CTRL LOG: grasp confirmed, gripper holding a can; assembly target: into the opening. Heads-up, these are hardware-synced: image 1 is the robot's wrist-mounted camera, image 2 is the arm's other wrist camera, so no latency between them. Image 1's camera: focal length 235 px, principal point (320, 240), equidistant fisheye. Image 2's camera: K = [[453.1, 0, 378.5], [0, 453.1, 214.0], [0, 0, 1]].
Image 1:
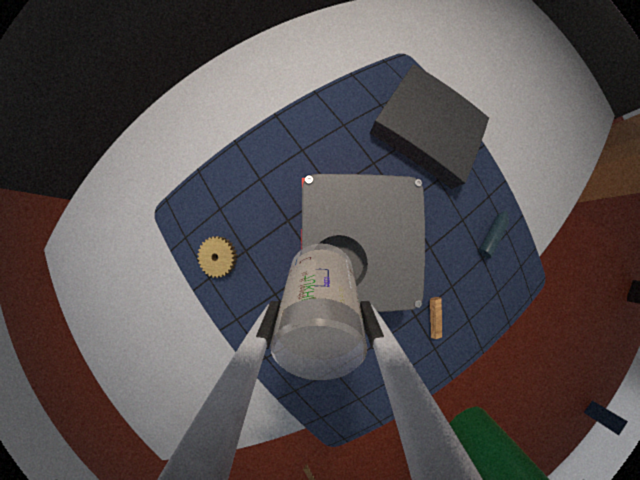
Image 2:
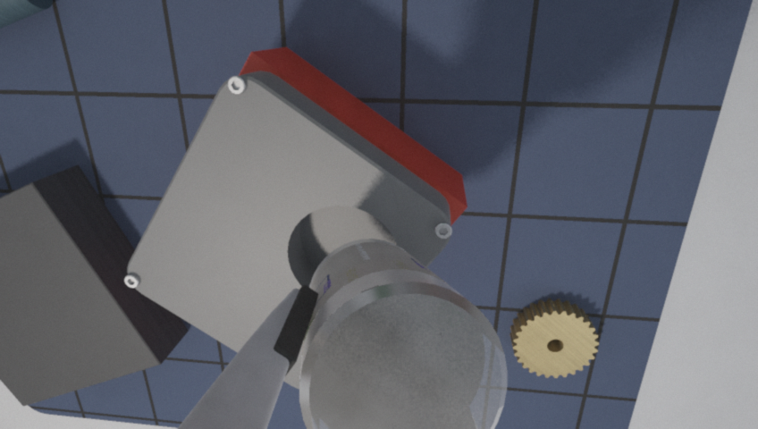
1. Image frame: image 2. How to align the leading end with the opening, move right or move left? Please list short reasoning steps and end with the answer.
Leading end at (368, 296), opening at (342, 258)
Gap along the axis ≈ 17.7 mm
Pushed straight in, it lands at (374, 272)
Its miss has a component of 34.1 px right
Scale that way ≈ 2.49 px/mm
Offset = 34.1 / 2.49 = 13.7 mm
So: Left
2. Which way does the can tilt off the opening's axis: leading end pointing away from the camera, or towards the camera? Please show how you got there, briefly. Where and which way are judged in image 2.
Leading end at (368, 296)
50 mm back along its center line: (388, 344)
If it were straight, that would be at (341, 399)
The difference has a component of 55.8 px towards the camera
At about 3.0 px/mm, that's 55.8 / 3.0 = 18.6 mm
Its tail end leans asin(18.6 / 50) = 22° that way, so its leading end points away from the camera
So: Away
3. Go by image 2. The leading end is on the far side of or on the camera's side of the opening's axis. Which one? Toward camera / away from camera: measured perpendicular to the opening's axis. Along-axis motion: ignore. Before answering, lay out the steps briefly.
Leading end at (368, 296), opening at (342, 258)
Gap along the axis ≈ 17.7 mm
Pushed straight in, it lands at (374, 272)
Its miss has a component of 3.5 px away from the camera
Scale that way ≈ 2.17 px/mm
Offset = 3.5 / 2.17 = 1.6 mm
So: Far side
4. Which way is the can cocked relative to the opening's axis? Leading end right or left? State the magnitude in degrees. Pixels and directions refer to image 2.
8 degrees left
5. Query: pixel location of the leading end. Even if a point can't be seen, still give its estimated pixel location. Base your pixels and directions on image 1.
(321, 270)
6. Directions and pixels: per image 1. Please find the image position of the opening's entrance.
(339, 264)
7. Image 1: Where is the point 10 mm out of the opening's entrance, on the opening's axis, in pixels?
(340, 265)
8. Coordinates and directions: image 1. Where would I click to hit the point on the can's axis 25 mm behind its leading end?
(320, 291)
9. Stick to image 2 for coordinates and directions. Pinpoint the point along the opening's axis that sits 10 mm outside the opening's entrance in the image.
(337, 271)
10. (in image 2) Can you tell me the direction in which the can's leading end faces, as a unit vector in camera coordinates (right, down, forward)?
[-0.13, -0.07, 0.99]
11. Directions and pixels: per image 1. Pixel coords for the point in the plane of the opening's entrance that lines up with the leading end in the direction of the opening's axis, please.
(321, 267)
